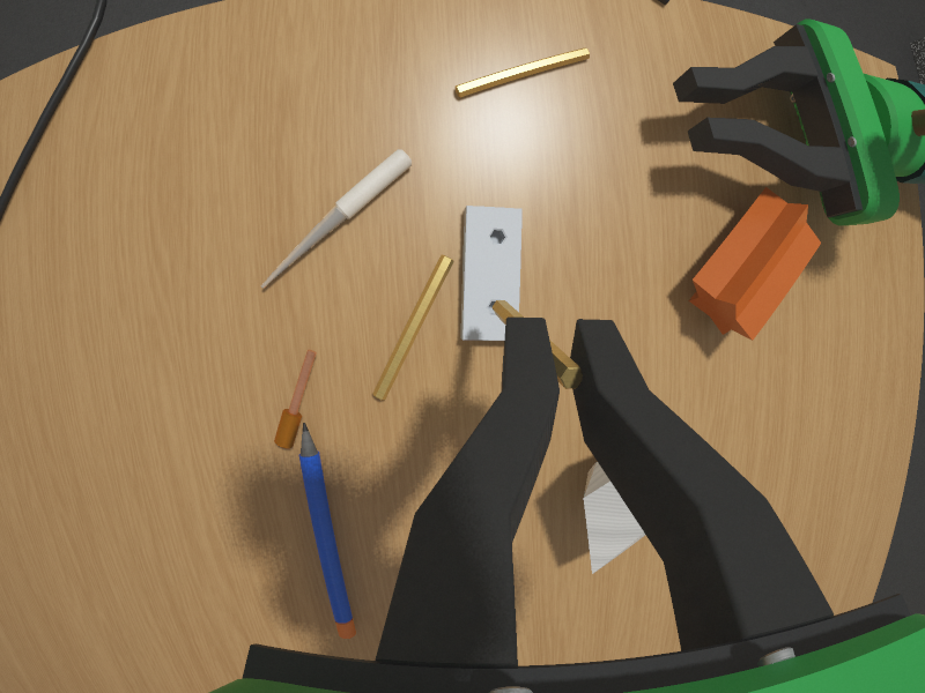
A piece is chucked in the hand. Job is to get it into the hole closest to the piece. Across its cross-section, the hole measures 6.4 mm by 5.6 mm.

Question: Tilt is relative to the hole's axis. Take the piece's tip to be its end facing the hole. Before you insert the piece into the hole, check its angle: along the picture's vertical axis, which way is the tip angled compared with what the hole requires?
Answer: Up

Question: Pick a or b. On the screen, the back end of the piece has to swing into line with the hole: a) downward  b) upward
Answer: b

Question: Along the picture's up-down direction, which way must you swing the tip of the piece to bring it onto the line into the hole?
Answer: Downward

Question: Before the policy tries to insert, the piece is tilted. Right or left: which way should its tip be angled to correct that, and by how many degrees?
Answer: Right, 5 degrees

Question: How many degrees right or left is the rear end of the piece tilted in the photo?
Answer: 5° right.

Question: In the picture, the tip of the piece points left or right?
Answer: left

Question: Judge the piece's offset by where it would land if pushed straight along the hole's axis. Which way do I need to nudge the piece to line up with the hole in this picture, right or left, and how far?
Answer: Right, 3.4 mm

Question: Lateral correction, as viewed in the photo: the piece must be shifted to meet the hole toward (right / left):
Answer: Right

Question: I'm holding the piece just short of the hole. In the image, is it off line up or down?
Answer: up

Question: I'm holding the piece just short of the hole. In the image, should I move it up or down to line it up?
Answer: down

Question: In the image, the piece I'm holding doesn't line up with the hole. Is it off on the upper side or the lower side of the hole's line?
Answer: upper
